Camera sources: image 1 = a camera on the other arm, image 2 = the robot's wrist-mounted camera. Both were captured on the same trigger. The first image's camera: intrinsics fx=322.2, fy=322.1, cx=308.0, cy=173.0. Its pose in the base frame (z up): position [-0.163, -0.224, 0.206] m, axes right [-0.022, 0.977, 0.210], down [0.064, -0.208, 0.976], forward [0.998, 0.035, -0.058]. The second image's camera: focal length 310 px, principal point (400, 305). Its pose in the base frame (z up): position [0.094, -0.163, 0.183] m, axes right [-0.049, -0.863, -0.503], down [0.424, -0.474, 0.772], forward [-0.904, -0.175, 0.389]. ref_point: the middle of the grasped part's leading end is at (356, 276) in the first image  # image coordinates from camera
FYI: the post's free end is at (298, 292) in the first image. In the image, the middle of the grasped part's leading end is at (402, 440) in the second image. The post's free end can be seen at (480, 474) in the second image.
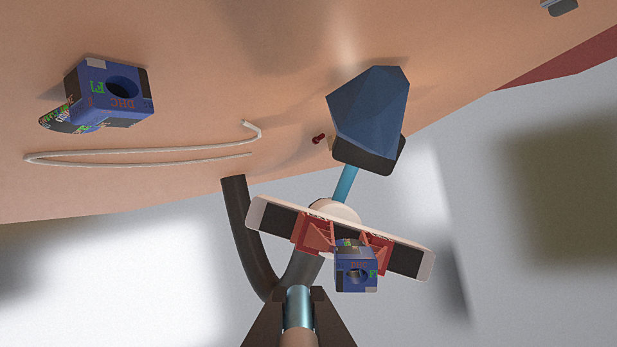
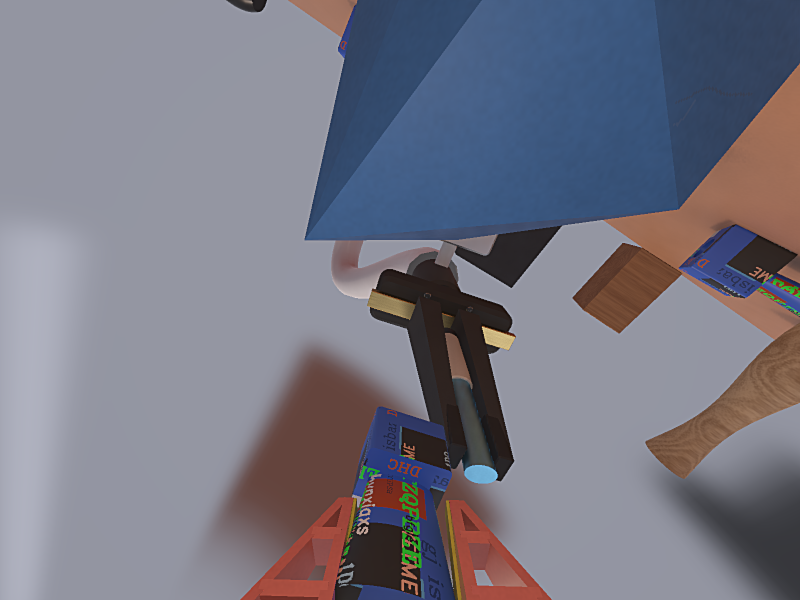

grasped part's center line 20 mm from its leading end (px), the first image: (352, 261)
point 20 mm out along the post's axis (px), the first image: (298, 280)
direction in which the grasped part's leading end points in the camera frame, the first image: [-0.02, 0.13, -0.99]
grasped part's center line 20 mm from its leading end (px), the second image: (400, 488)
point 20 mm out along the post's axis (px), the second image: (495, 533)
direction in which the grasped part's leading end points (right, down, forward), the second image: [0.03, -0.23, 0.97]
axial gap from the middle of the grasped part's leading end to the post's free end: 2 mm
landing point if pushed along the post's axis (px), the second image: (402, 435)
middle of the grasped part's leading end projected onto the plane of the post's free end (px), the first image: (357, 277)
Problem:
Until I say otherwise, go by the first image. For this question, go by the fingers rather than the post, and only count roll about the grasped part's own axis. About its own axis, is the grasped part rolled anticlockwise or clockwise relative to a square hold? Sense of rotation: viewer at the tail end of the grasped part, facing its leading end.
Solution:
clockwise
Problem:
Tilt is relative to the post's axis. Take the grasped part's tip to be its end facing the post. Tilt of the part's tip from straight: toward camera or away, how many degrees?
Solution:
Away, 7.0°
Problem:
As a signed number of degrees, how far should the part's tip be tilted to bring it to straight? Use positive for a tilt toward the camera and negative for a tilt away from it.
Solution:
+7.0°
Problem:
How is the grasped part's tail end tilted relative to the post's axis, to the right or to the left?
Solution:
right
